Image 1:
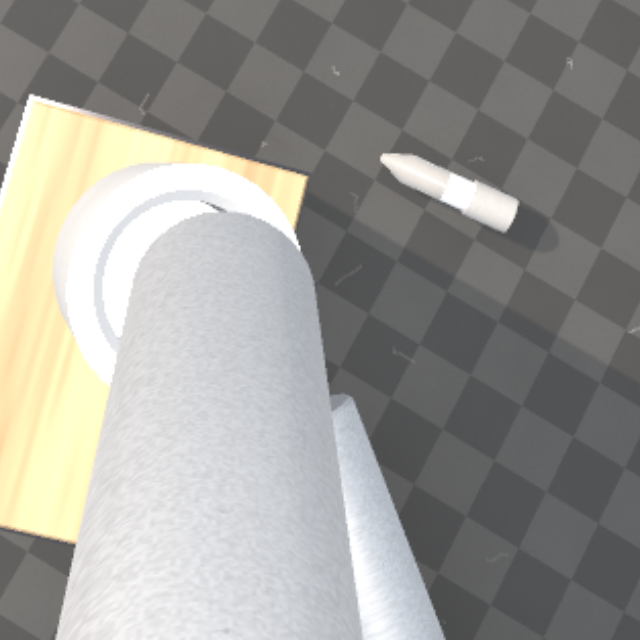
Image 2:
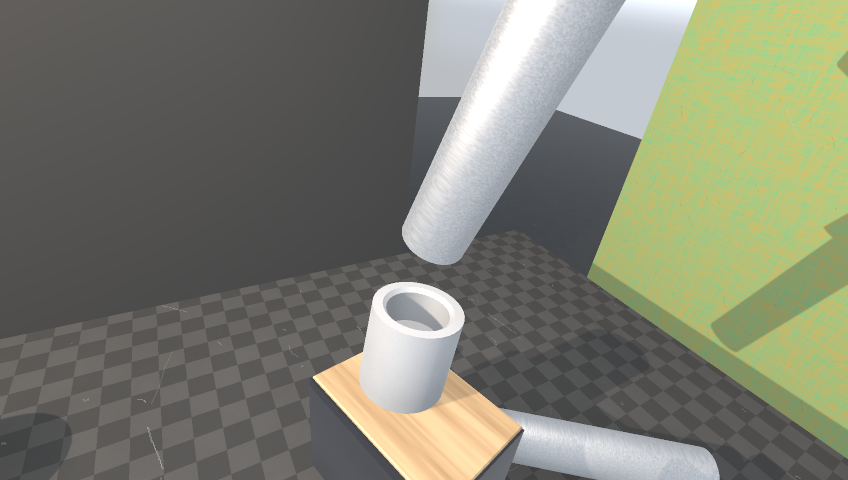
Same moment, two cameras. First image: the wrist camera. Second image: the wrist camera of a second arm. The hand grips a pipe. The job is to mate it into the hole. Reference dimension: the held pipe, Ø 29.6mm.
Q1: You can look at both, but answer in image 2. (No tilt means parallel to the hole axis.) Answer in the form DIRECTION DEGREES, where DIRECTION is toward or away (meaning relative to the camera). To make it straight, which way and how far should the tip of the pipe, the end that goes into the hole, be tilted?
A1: toward 16
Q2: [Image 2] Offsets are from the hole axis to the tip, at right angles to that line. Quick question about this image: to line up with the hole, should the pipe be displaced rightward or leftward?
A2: It should be displaced rightward.
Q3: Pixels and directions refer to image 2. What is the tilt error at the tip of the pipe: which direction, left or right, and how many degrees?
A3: Left, 11°
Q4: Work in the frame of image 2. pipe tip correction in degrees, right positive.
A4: 11
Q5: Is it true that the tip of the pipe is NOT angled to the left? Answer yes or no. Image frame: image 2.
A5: no
